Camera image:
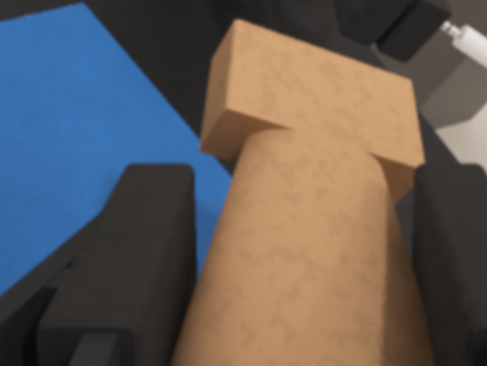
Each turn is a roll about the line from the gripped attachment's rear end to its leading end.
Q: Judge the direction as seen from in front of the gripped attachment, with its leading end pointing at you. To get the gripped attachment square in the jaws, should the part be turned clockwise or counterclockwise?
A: Clockwise
